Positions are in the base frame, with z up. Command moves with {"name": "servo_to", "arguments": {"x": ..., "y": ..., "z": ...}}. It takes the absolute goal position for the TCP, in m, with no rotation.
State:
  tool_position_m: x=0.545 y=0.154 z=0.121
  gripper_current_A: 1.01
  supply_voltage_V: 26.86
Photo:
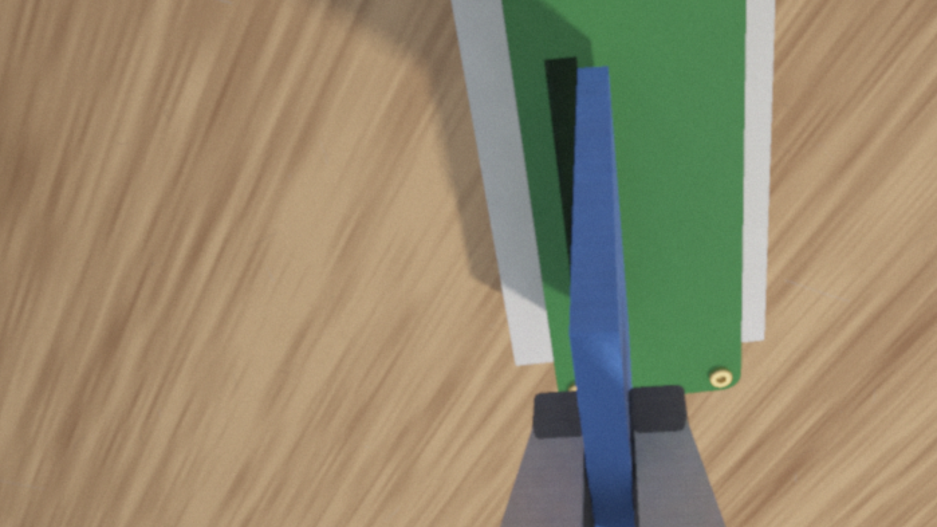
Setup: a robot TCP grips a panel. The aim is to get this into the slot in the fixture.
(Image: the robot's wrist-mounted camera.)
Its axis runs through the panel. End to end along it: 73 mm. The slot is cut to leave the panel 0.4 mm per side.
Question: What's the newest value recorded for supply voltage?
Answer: 26.86 V

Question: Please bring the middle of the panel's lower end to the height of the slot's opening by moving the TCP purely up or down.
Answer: {"name": "servo_to", "arguments": {"x": 0.545, "y": 0.154, "z": 0.117}}
